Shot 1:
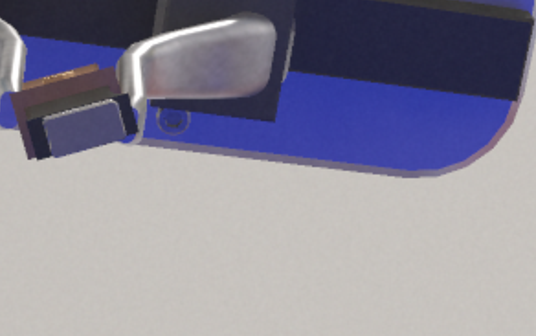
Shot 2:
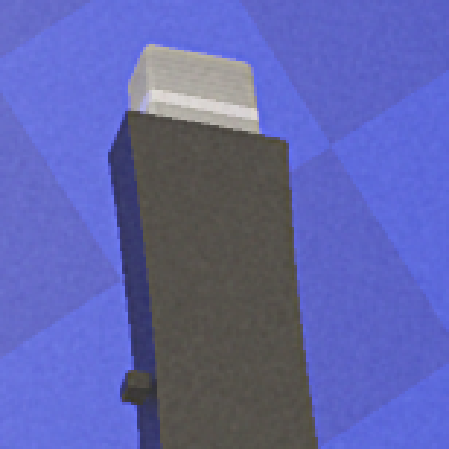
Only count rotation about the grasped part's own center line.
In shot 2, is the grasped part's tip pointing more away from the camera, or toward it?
away

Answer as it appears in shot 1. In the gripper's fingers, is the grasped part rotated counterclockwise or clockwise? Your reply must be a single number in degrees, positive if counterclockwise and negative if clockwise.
23

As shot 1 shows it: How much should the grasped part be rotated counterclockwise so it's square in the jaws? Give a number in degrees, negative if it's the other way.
-23

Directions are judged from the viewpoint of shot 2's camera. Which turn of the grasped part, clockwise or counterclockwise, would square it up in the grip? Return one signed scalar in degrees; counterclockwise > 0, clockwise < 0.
23

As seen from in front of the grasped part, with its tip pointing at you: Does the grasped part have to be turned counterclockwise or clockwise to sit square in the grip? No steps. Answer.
clockwise
